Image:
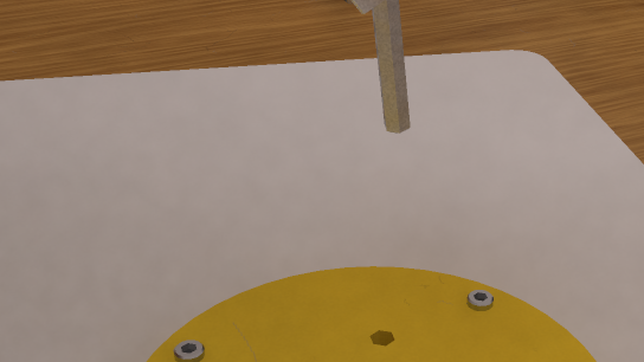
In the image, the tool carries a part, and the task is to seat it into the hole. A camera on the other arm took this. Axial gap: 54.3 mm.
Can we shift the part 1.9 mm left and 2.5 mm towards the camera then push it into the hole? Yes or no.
No. Swing the part's top 6° right and 6° away from the camera, pivoting on its lower end. Twist it 7° counterclockwise, as seen from its top. Then make that move, and slide it straight in.
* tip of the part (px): (397,127)
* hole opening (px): (382,338)
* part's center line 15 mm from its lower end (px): (391,64)
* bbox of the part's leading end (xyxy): [384, 120, 410, 134]
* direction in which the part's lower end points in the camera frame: [0.03, 0.81, 0.59]
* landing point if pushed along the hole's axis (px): (390,331)
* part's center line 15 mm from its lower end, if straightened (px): (399,61)
